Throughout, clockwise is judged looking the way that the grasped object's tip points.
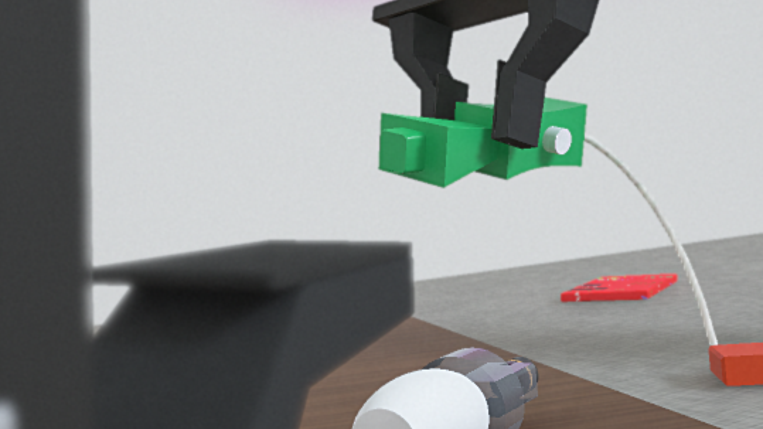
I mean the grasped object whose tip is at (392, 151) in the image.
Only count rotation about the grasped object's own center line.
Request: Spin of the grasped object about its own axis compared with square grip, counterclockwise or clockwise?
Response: Counterclockwise
